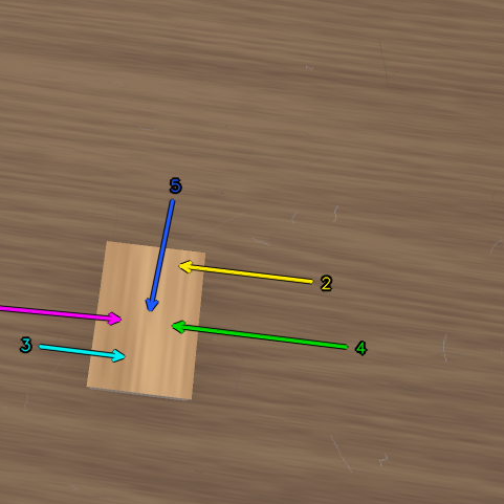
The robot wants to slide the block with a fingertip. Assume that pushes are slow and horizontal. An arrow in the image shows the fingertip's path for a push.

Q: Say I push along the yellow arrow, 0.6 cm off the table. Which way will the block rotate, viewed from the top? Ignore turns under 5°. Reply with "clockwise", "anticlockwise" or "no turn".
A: anticlockwise
